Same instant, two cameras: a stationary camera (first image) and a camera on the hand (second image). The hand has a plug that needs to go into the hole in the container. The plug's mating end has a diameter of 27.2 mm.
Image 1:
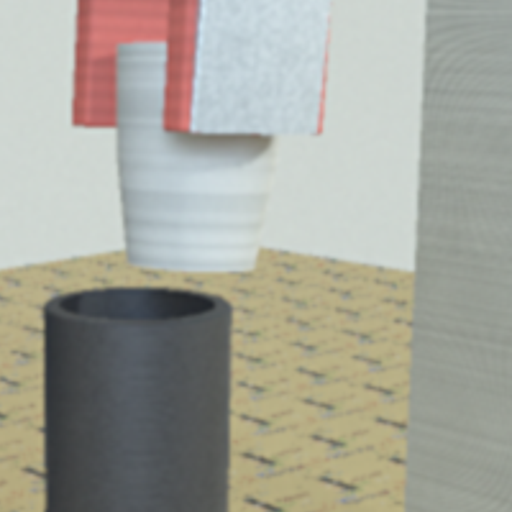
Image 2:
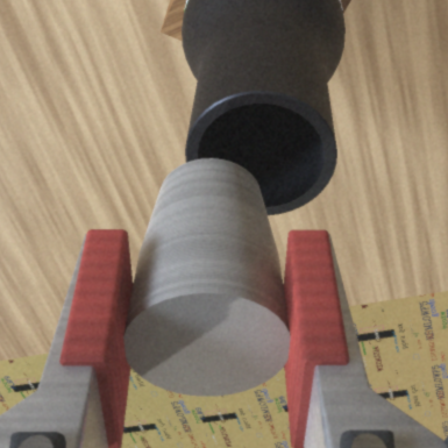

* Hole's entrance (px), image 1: (136, 303)
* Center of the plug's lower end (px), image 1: (189, 265)
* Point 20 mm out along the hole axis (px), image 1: (137, 193)
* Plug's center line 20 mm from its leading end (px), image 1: (196, 149)
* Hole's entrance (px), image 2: (260, 157)
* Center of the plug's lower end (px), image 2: (210, 197)
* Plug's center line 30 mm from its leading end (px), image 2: (208, 312)
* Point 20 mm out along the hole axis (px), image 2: (259, 216)
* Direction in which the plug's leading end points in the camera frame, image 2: [-0.02, -0.59, 0.81]
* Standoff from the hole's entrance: 8 mm
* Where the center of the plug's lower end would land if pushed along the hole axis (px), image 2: (213, 173)
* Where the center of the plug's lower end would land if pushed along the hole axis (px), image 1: (189, 312)
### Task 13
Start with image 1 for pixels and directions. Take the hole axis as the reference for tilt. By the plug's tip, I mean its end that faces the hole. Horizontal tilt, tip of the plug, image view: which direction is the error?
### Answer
Left
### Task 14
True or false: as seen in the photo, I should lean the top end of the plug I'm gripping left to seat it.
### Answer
True
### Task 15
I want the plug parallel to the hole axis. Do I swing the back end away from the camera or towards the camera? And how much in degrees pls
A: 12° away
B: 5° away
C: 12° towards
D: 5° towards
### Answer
D
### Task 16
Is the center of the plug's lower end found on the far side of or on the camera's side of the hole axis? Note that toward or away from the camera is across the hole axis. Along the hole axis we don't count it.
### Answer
Camera's side
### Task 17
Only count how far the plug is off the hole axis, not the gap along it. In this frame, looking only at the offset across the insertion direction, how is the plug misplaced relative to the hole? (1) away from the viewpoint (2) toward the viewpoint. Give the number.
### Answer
2
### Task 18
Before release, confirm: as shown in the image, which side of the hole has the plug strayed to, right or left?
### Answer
Right
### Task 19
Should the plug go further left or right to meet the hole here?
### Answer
left
